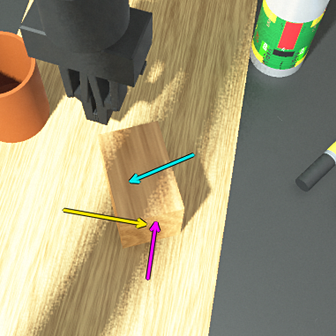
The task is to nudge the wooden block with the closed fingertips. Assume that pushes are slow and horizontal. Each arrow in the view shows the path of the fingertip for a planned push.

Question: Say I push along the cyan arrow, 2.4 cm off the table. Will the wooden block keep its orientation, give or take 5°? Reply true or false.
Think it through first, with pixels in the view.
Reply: The push goes from (193, 155) to (130, 181).
In the view, it goes mostly left.
The center of mass is at (139, 185). Projected to the push's height, it's at (140, 190).
The push's line passes above the center of mass.
Pushing left, above the center of mass, turns it counterclockwise.
Answer: false
